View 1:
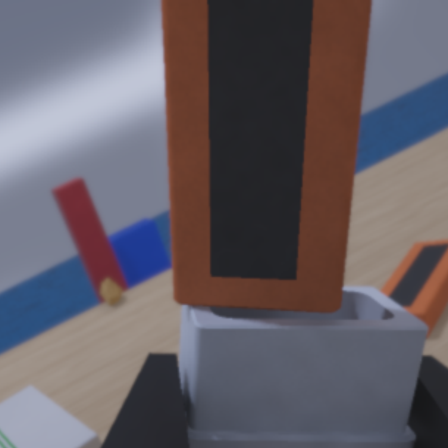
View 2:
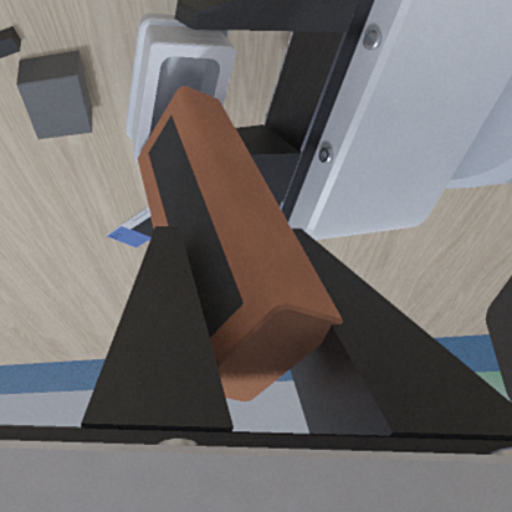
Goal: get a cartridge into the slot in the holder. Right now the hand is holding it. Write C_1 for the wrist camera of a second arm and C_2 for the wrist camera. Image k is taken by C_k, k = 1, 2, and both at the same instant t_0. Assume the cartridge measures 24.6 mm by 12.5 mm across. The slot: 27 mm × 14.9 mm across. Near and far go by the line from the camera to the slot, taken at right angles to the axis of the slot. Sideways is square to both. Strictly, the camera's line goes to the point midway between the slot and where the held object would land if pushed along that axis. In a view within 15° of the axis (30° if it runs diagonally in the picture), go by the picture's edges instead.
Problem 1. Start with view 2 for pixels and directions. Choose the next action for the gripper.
Swing the cartridge's tail end 2 degrees to the left and 7 degrees toward the viewer, pivoting on its tip. Roll it 19 degrees anticlockwise, as seen from its tail end. Shift the cartridge 2.9 mm to the right and 5.0 mm toward the viewer. Then push it straight in.
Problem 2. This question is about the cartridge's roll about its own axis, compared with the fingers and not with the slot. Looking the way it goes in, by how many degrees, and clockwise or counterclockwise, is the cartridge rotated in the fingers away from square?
It's rotated 23° clockwise away from square.
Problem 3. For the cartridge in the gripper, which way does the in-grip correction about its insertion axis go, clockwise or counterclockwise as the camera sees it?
counterclockwise
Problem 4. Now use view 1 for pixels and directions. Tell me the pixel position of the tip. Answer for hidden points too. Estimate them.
(257, 294)
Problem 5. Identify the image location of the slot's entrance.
(293, 303)
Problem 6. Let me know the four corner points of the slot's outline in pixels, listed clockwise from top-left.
(201, 289), (362, 290), (402, 320), (214, 318)
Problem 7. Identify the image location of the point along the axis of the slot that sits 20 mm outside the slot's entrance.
(311, 170)
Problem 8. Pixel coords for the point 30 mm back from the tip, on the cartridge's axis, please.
(263, 84)
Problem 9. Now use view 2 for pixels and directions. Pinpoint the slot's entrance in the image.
(182, 109)
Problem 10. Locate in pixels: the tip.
(176, 131)
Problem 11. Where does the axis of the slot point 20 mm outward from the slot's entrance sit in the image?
(193, 144)
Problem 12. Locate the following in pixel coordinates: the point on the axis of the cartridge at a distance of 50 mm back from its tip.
(228, 268)
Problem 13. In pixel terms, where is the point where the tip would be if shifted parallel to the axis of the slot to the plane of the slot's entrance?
(176, 129)
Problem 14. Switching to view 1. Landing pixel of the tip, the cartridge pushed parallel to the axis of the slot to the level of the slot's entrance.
(256, 302)
